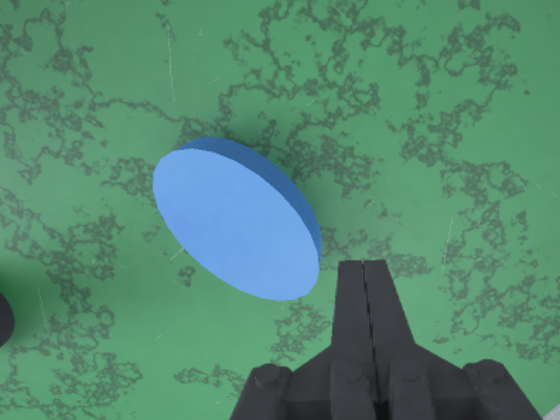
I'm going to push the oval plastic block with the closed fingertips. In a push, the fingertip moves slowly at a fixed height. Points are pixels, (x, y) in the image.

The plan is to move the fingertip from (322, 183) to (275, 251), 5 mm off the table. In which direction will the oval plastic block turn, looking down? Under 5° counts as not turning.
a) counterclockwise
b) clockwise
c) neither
b

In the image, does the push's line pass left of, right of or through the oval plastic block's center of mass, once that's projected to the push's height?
Right of it

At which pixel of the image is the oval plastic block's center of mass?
(245, 218)

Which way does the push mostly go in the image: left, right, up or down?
down
